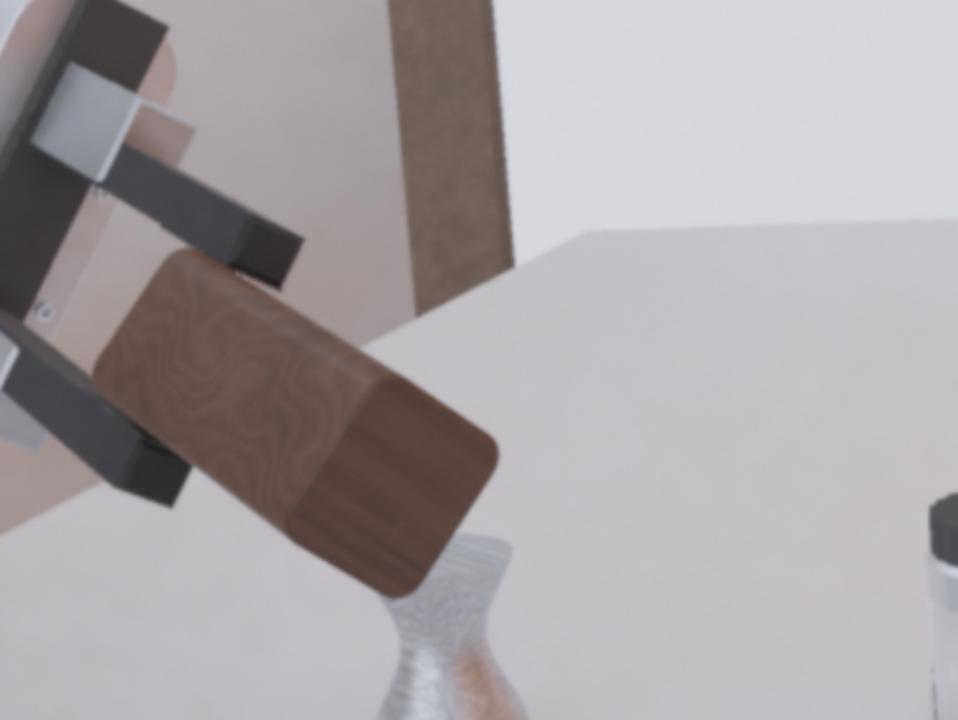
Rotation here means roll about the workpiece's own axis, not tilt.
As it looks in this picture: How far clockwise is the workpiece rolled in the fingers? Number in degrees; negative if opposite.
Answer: 9
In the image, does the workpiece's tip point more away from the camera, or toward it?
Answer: Toward
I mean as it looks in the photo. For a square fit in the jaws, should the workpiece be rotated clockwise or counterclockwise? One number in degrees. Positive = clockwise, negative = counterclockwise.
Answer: -9
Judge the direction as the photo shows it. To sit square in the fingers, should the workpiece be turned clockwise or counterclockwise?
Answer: Counterclockwise
